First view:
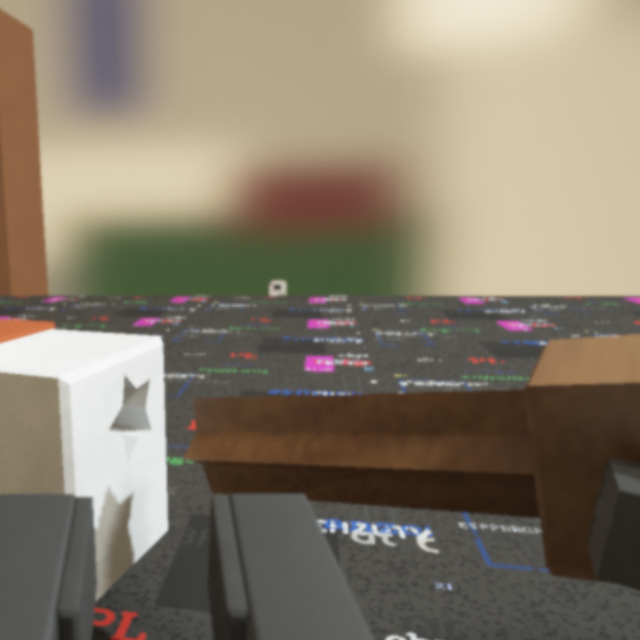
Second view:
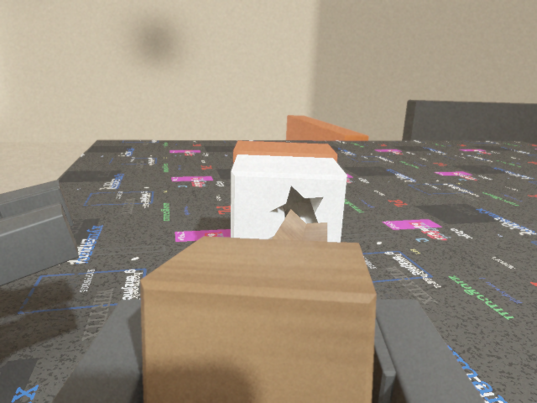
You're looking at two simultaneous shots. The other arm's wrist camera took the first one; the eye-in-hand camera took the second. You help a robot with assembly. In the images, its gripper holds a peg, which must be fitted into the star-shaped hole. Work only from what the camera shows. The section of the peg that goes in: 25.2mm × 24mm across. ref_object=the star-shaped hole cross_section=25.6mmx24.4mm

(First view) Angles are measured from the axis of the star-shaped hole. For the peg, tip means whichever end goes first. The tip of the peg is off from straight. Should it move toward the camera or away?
toward
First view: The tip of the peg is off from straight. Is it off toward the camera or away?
away
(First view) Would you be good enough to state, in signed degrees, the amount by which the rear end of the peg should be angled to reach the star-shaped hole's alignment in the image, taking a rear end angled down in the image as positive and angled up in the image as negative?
+6°
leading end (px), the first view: (211, 440)
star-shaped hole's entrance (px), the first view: (133, 415)
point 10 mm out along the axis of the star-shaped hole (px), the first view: (166, 419)
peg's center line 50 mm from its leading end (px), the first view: (410, 444)
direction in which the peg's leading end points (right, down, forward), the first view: [-0.79, 0.08, 0.61]
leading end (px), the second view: (300, 240)
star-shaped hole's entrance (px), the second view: (298, 212)
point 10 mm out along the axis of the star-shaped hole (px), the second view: (300, 220)
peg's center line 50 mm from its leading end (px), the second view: (288, 278)
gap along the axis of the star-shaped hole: 23 mm
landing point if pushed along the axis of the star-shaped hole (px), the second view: (296, 220)
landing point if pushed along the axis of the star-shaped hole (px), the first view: (132, 429)
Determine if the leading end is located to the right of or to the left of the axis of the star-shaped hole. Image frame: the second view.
left
